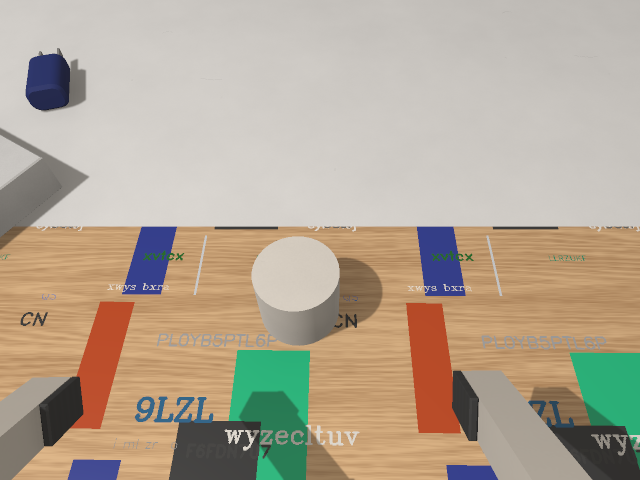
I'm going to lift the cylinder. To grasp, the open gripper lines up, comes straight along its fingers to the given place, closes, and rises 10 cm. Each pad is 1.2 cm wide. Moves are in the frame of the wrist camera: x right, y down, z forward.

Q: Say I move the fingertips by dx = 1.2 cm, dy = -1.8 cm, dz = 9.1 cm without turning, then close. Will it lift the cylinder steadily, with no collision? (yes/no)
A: yes
